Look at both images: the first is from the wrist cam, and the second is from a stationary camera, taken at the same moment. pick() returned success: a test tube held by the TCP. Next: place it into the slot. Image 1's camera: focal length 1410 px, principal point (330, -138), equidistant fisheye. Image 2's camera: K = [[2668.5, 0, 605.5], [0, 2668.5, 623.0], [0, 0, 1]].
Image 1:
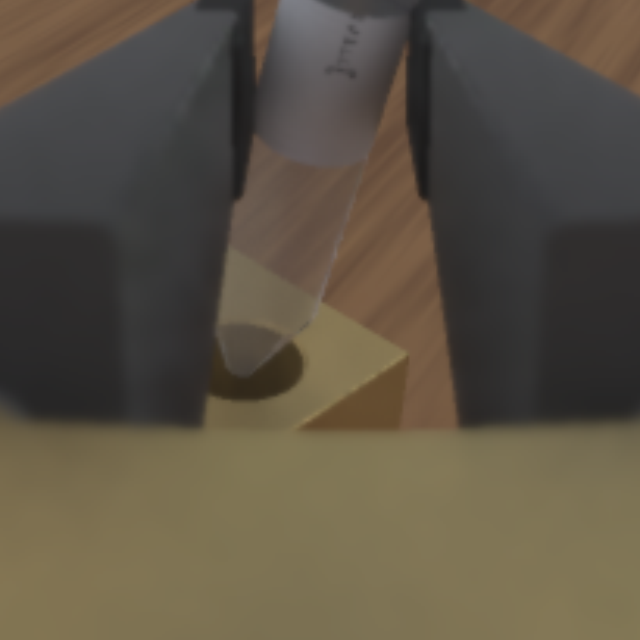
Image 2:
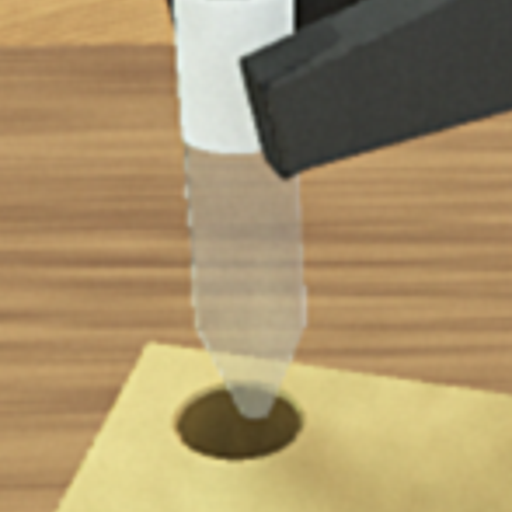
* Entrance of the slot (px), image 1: (241, 357)
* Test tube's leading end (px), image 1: (239, 366)
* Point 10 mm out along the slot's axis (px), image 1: (243, 303)
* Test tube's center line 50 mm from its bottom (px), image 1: (323, 85)
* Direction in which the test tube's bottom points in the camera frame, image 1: [-0.24, 0.89, 0.39]
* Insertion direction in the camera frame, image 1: [-0.07, 0.94, 0.33]
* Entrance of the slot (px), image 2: (238, 420)
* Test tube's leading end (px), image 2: (255, 412)
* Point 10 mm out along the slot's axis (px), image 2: (235, 365)
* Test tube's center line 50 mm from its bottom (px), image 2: (237, 88)
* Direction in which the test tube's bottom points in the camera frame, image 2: [-0.02, 0.86, 0.51]
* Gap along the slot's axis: 0.5 mm
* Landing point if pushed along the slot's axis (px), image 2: (255, 415)
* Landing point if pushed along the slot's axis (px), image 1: (239, 369)

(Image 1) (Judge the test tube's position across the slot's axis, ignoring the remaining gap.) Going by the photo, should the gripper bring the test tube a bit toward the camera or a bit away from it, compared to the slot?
A bit away from the camera, 2.7 mm.

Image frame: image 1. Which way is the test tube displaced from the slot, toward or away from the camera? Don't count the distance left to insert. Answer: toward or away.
toward

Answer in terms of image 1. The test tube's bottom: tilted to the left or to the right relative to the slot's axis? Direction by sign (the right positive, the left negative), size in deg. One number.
-10

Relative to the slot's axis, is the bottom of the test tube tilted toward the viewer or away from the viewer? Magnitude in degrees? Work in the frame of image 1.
Away, 5 deg

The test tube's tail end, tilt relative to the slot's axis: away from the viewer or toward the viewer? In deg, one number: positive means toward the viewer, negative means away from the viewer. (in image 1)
5
